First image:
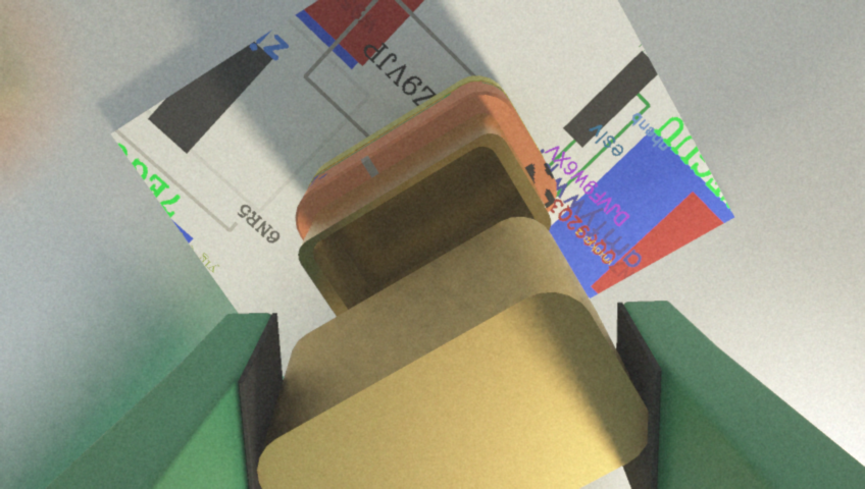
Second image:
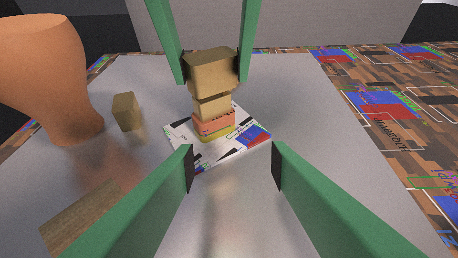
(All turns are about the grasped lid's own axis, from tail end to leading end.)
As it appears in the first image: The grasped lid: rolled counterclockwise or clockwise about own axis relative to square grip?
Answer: Counterclockwise
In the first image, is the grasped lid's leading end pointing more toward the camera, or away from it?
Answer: Away
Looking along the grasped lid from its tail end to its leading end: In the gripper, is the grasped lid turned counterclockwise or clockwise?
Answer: Counterclockwise
